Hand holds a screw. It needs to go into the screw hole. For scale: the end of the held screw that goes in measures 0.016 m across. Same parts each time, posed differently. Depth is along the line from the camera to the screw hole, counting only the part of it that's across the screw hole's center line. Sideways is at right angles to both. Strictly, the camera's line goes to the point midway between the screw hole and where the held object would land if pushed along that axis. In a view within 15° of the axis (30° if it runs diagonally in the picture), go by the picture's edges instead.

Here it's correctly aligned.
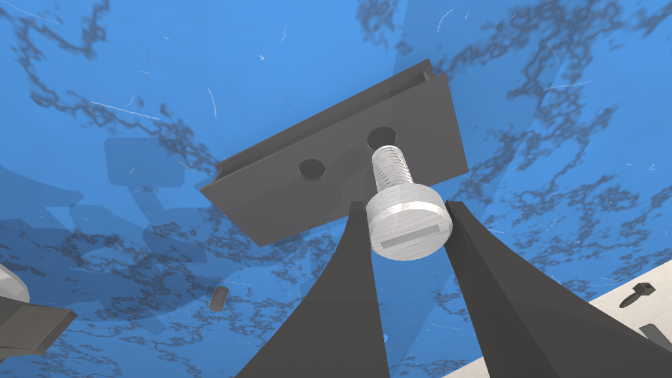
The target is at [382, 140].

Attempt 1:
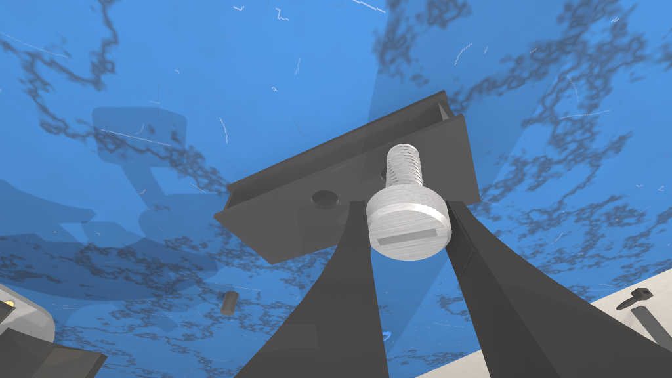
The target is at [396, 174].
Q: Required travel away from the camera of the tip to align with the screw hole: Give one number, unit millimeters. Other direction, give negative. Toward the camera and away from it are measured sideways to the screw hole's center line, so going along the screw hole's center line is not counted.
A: 15.8
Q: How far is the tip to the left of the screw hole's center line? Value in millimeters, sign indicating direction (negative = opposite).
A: -5.9
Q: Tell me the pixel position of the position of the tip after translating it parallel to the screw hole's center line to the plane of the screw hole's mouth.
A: [400, 149]
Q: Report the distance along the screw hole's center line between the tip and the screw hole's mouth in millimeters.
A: 6.7 mm

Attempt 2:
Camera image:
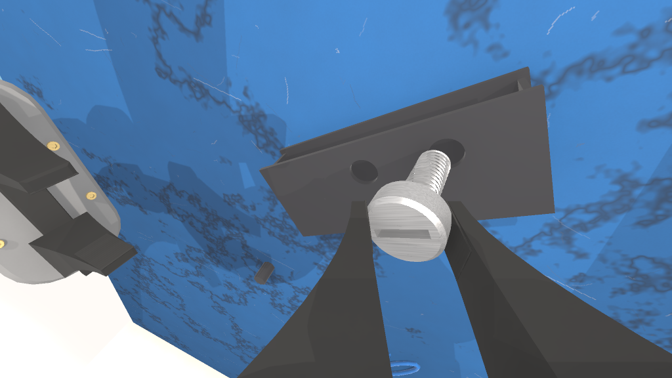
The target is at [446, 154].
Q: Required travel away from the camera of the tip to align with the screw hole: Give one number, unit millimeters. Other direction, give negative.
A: -2.8
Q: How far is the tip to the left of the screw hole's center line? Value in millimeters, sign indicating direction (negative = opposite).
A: 5.0
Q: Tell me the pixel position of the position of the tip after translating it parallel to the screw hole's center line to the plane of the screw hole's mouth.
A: [435, 158]
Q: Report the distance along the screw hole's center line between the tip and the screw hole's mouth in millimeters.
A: 4.8 mm

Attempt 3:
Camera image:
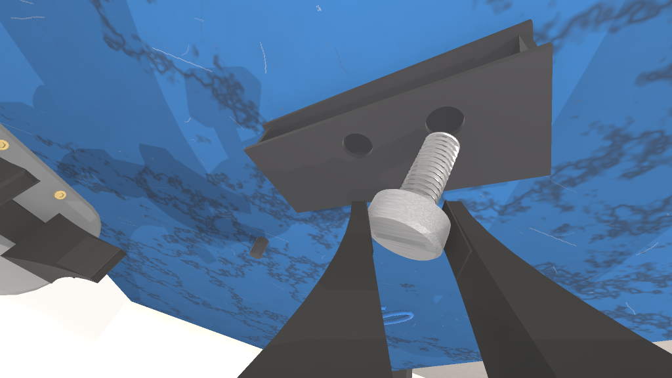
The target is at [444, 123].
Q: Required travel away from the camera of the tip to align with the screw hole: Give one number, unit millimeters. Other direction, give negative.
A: -4.8
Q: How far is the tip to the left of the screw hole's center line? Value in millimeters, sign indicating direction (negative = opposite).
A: 1.4
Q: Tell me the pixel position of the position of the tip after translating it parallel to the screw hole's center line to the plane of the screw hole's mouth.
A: [441, 132]
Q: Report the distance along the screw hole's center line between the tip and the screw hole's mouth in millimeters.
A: 10.0 mm

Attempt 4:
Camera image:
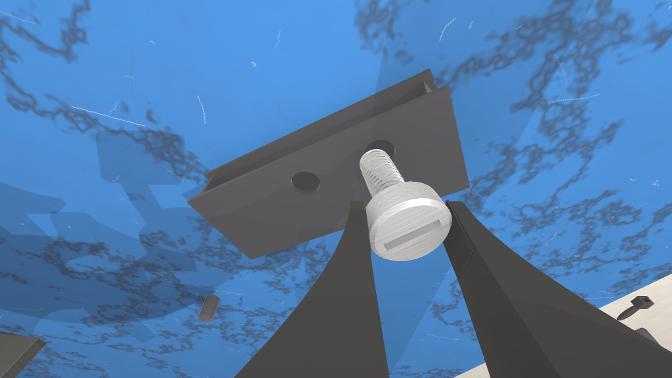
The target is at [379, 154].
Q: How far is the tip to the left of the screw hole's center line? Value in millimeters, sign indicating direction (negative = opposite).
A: 3.7
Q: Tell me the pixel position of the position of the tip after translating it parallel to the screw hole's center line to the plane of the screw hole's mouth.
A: [372, 154]
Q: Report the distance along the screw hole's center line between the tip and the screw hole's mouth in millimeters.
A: 7.9 mm

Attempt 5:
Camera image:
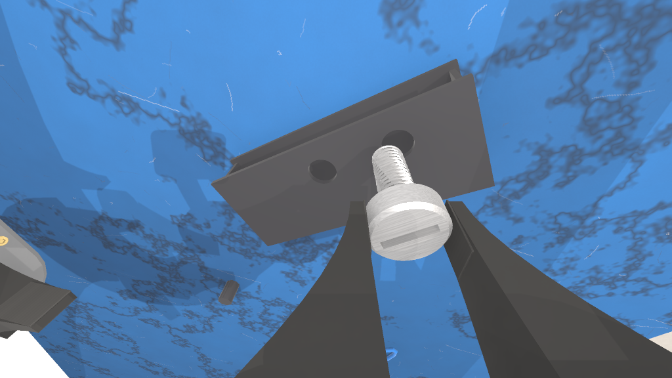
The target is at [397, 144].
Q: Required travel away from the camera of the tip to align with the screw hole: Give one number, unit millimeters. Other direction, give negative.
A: -2.2
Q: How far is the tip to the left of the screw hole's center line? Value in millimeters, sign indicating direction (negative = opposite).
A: 6.0
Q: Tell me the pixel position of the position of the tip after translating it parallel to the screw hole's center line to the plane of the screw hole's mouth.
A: [386, 149]
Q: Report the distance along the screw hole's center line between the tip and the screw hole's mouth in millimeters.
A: 8.5 mm

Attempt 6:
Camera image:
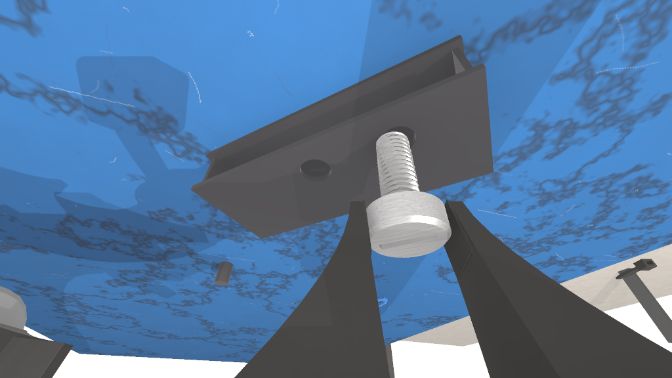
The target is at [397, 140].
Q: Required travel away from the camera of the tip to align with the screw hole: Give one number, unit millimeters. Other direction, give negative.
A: -0.3
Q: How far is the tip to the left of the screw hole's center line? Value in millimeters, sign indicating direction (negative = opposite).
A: 2.8
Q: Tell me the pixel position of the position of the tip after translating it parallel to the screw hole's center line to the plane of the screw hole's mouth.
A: [391, 142]
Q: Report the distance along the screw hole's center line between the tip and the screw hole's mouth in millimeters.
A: 0.5 mm

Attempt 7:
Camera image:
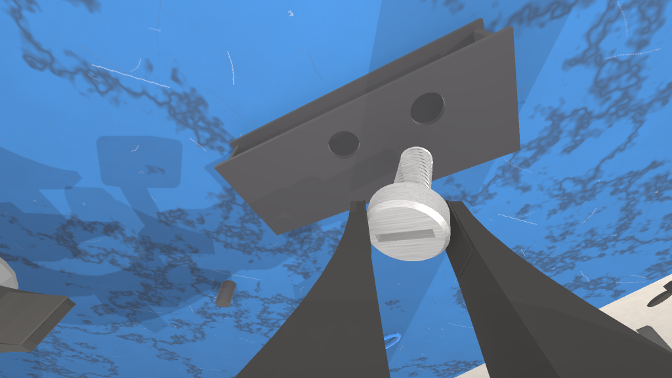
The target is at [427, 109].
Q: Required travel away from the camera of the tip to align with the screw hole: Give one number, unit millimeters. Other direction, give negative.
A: -13.8
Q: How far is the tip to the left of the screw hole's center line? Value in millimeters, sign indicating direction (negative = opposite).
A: 15.9
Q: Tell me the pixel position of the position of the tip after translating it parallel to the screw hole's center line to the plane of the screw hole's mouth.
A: [410, 146]
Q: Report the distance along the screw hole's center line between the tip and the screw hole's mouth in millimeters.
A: 13.7 mm
